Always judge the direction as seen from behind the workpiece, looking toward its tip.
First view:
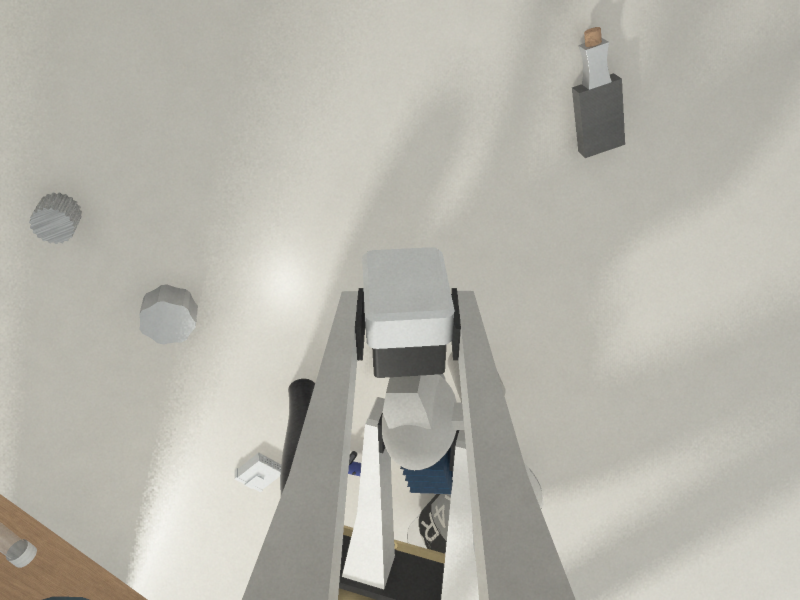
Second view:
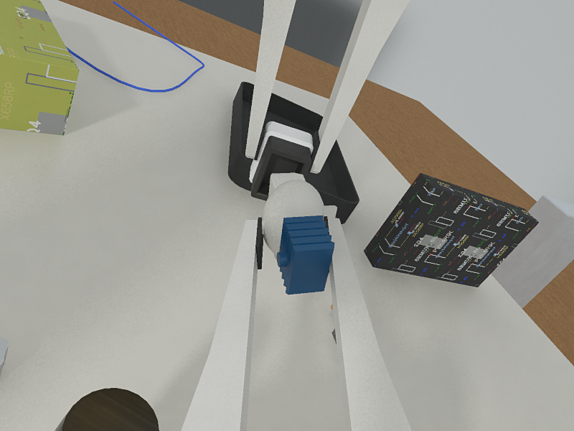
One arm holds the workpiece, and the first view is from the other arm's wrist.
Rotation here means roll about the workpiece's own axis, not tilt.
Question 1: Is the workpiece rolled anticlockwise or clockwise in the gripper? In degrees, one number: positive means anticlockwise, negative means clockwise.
-7
